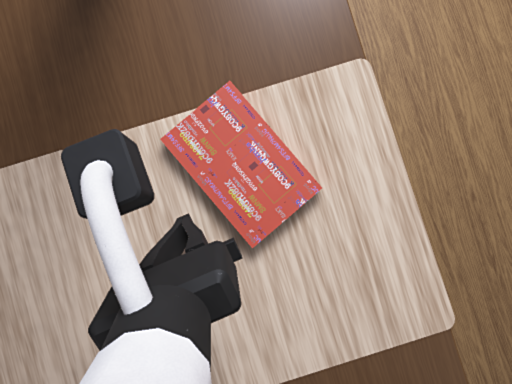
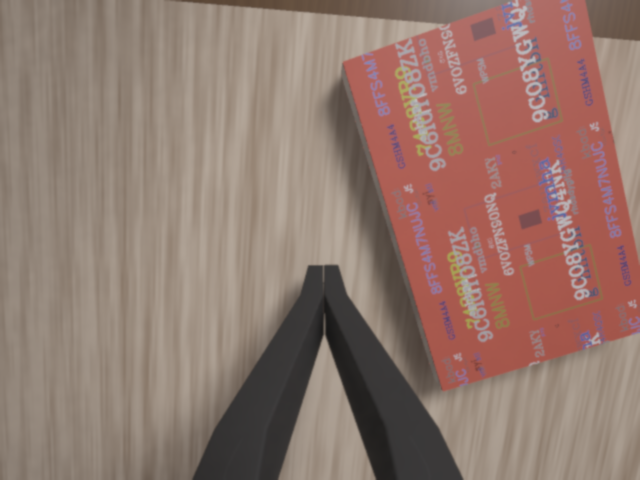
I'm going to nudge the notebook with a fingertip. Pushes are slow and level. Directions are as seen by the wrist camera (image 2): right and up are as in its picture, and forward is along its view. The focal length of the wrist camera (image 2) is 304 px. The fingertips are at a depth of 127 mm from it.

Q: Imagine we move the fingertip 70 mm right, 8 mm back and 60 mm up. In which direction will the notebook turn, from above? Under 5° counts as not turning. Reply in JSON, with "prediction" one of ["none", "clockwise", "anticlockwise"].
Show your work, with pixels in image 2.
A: The push goes from (323, 284) to (504, 134).
In image 2, it goes mostly right.
The center of mass is at (497, 201).
The push's line passes above the center of mass.
Pushing right, above the center of mass, turns it clockwise.
Answer: {"prediction": "clockwise"}
